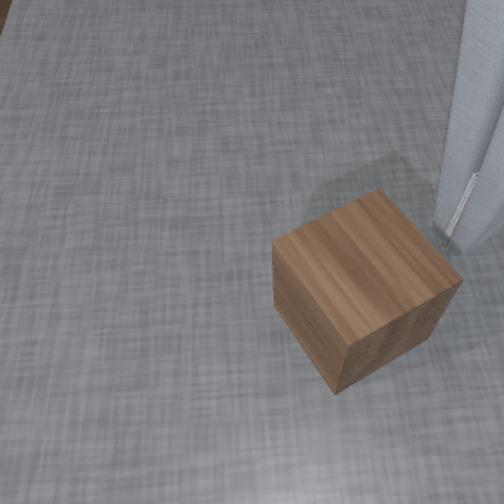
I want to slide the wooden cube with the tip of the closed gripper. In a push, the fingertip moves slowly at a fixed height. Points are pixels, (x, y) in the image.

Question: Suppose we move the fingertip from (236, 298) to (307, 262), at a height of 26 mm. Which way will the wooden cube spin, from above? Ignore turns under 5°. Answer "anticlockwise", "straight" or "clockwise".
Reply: clockwise

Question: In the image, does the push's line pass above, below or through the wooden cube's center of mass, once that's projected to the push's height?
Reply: Above it

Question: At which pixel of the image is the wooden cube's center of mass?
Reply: (356, 294)

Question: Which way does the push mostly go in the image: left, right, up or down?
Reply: right
